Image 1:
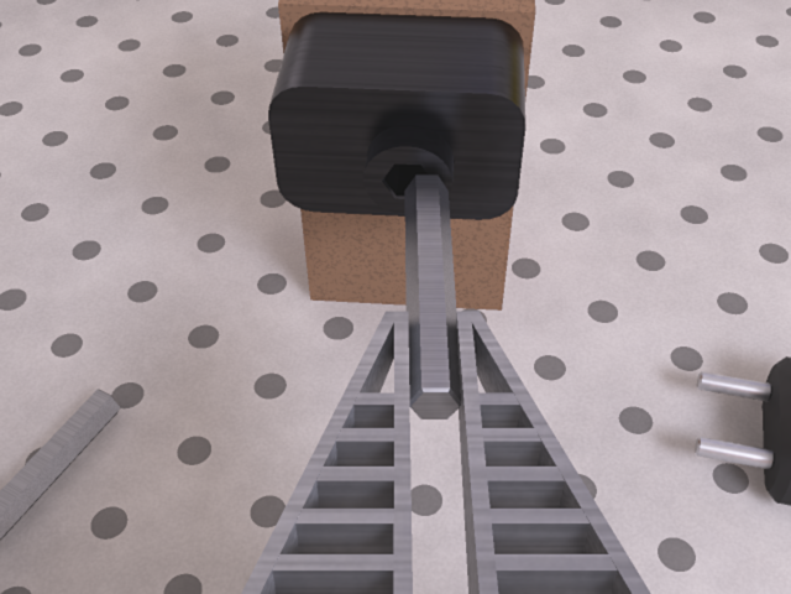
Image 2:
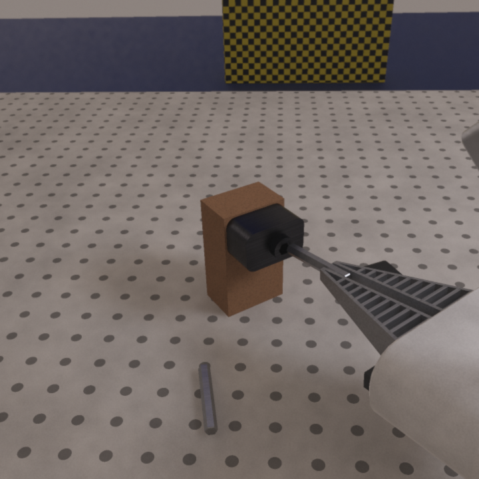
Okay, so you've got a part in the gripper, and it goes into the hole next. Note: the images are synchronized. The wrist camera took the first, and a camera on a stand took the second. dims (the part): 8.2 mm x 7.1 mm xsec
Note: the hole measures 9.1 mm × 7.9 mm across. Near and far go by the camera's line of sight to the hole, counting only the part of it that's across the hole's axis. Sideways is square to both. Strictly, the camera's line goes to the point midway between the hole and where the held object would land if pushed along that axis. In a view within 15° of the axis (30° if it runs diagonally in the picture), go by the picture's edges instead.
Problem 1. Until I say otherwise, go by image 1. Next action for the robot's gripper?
Swing the part's tail end 4 deg left and 5 deg away from the camera, pivoting on its leading end. Move the part 3.6 mm left. Then slide it straight in.
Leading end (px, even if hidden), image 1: x=426, y=189
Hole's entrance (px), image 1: x=407, y=182
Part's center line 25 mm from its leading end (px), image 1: x=430, y=277
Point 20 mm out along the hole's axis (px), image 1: x=399, y=256
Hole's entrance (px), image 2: x=284, y=248
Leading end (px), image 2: x=290, y=248
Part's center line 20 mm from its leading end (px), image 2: x=310, y=259
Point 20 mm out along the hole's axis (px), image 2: x=302, y=262
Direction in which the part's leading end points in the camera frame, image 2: [-0.59, -0.35, 0.72]
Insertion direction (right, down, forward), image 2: [-0.53, -0.44, 0.72]
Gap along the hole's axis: 1.8 mm
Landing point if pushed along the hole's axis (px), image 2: x=288, y=247
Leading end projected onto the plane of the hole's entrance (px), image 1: x=426, y=183

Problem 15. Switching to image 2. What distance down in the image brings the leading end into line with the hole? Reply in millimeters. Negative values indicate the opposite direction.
2.7

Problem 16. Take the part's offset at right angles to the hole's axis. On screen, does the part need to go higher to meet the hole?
No
